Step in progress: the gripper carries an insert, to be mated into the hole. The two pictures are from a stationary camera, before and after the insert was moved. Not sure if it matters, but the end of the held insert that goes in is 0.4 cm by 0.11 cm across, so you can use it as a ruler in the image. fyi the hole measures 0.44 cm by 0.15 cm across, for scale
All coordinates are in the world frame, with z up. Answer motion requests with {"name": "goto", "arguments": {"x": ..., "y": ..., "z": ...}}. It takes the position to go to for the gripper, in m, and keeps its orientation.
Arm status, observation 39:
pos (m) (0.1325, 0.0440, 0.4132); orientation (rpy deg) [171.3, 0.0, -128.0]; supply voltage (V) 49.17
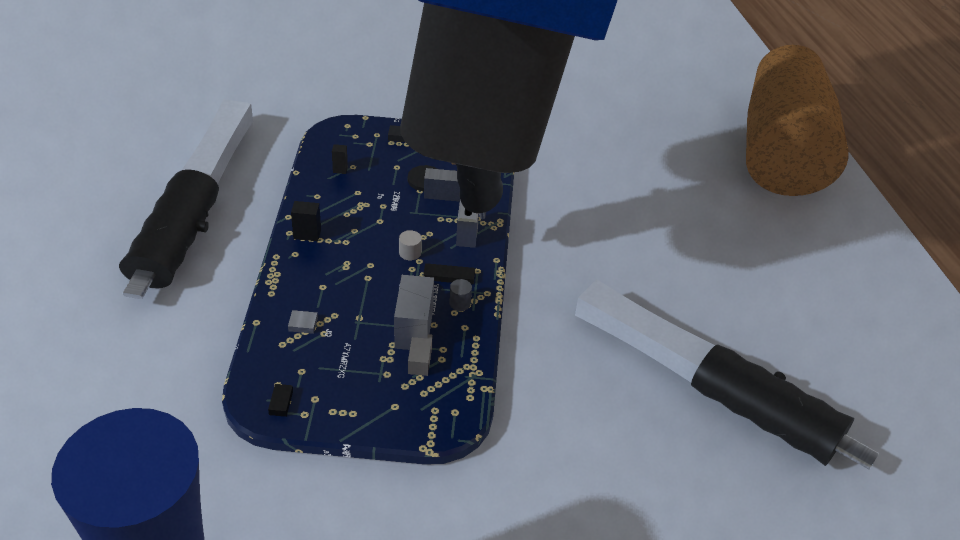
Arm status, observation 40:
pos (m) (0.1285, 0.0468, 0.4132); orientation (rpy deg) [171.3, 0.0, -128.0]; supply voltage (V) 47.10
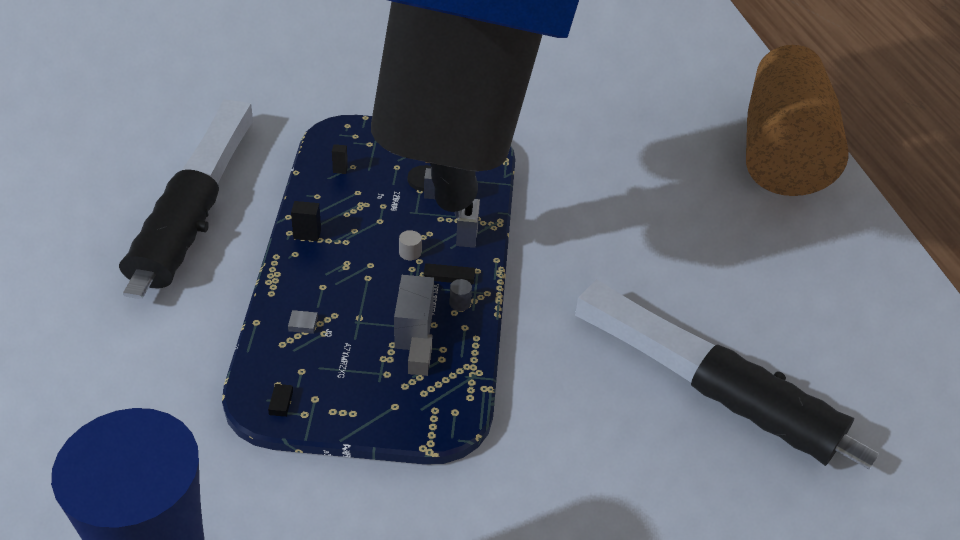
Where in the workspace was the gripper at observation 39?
(0.1325, 0.0440, 0.4132)

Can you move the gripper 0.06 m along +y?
{"name": "goto", "arguments": {"x": 0.1285, "y": 0.1068, "z": 0.4132}}
